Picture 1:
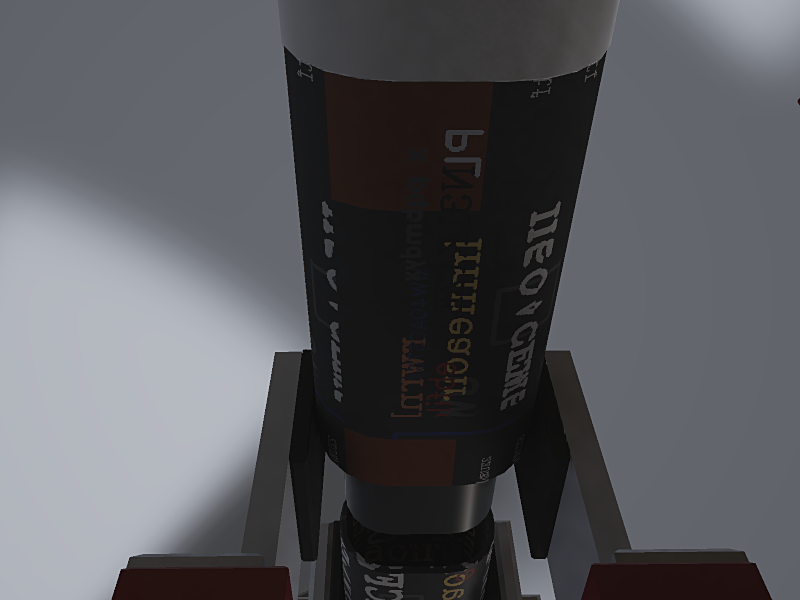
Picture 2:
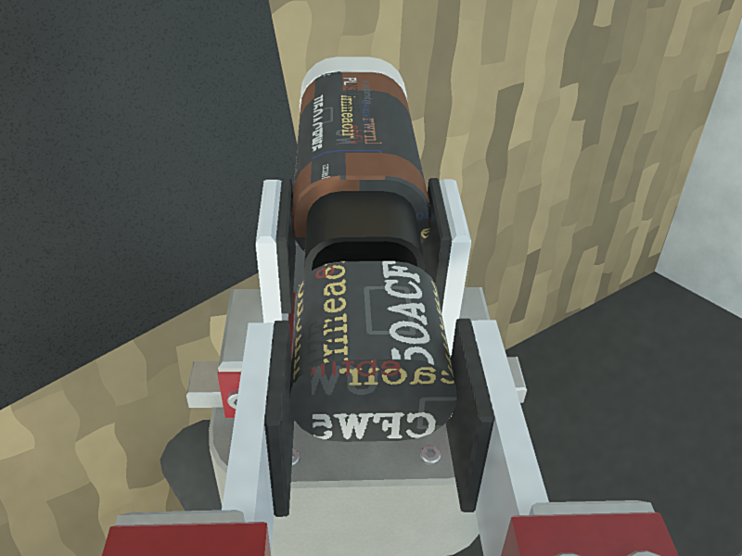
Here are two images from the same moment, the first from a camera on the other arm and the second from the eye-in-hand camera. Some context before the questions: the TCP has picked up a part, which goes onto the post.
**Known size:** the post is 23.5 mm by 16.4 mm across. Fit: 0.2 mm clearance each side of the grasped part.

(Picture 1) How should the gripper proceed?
It's lined up and straight, so slide it straight on.

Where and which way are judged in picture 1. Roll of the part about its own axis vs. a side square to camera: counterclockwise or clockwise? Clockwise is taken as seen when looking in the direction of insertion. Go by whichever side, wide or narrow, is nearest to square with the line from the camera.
clockwise
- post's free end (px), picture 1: [418, 488]
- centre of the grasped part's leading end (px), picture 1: [417, 519]
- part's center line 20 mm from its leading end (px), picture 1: [413, 579]
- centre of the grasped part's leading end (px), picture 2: [366, 301]
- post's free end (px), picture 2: [364, 271]
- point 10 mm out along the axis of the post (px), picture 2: [366, 304]
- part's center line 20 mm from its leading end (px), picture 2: [372, 381]
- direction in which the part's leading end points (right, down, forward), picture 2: [-0.04, -0.61, 0.79]
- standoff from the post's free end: 9.2 mm
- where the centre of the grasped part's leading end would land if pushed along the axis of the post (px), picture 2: [364, 271]
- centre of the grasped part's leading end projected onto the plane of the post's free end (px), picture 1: [418, 488]

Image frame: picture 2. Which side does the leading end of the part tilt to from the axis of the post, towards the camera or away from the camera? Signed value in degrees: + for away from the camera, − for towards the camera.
0
